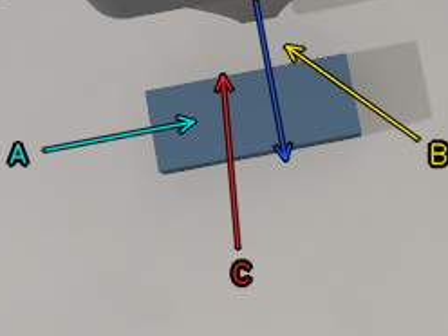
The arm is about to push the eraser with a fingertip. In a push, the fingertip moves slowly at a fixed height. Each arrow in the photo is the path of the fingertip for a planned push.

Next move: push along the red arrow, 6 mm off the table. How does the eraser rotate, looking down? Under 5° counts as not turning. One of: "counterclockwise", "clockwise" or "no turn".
clockwise
